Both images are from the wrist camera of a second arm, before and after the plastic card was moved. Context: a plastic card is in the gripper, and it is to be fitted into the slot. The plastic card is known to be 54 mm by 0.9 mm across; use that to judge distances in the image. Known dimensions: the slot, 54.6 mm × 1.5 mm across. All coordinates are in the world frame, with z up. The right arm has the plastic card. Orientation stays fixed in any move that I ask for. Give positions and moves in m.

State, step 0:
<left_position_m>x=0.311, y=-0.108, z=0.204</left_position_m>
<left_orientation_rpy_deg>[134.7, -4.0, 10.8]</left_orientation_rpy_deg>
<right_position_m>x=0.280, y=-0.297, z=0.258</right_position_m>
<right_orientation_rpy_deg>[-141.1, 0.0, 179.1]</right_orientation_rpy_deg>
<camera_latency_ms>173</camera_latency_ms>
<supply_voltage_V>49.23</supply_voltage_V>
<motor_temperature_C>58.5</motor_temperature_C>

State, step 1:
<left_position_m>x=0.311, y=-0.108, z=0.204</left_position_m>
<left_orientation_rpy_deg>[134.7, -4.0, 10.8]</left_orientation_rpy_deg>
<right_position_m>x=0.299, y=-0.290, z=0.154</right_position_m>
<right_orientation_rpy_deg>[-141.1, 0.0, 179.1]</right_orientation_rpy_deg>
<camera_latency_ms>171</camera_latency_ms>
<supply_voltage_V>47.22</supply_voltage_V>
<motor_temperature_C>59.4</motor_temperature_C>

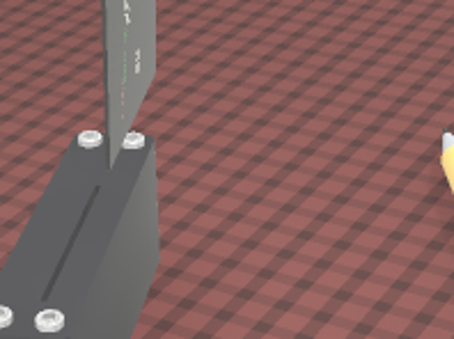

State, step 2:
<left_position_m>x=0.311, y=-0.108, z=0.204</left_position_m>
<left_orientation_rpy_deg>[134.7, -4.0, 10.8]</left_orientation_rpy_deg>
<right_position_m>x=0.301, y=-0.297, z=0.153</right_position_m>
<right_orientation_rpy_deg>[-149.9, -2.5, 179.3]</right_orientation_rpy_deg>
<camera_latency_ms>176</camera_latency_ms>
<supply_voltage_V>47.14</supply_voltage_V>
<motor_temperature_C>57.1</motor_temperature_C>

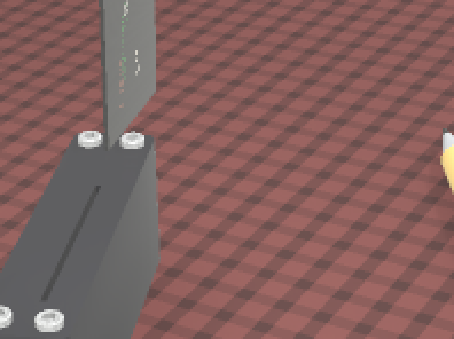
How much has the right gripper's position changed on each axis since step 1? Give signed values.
x=0.002, y=-0.007, z=-0.001

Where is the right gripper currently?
x=0.301, y=-0.297, z=0.153

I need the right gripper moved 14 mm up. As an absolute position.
x=0.301, y=-0.297, z=0.167
